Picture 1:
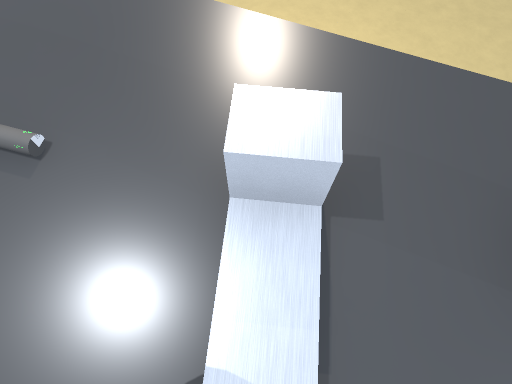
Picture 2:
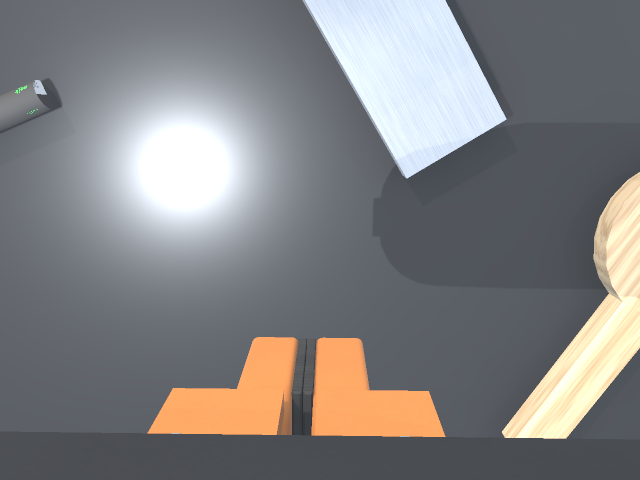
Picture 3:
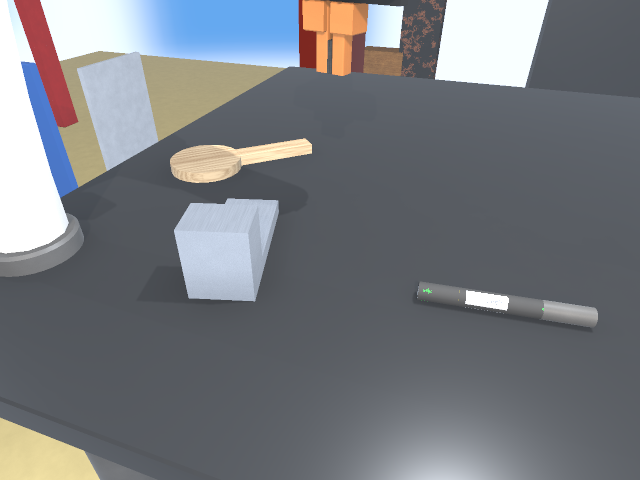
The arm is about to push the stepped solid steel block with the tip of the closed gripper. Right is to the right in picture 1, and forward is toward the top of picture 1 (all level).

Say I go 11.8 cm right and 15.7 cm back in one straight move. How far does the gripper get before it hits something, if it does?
All the way
